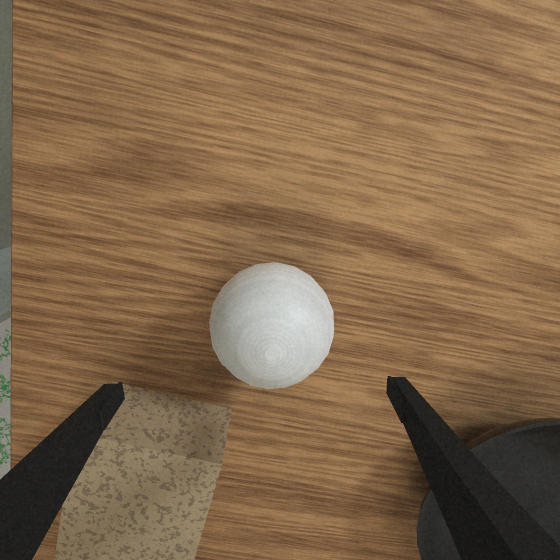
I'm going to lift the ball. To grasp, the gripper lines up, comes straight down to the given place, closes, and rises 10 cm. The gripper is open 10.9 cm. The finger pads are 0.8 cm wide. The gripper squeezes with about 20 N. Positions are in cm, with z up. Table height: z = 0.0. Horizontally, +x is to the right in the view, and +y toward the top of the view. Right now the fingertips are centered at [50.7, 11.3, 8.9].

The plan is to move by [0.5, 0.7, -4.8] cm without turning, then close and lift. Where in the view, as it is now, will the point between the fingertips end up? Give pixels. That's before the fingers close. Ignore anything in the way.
[269, 324]

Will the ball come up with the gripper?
Yes.

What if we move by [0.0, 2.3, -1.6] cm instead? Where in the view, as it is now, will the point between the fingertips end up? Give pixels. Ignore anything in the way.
[256, 320]
